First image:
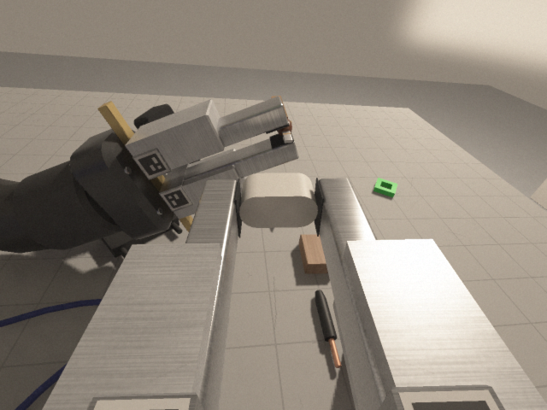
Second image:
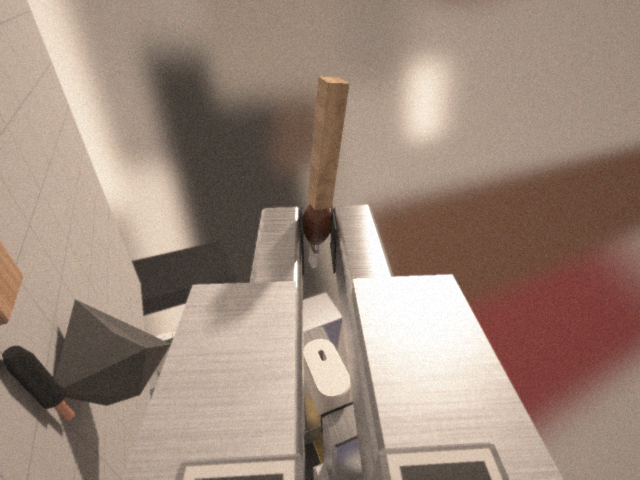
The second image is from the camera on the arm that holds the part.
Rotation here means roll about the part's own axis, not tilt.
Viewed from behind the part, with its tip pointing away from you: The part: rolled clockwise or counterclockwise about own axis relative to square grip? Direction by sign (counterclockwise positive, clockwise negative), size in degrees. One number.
17
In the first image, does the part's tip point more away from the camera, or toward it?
Toward
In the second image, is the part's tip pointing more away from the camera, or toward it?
Away
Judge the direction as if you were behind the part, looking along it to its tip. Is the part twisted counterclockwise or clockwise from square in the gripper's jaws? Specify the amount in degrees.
Counterclockwise, 17°
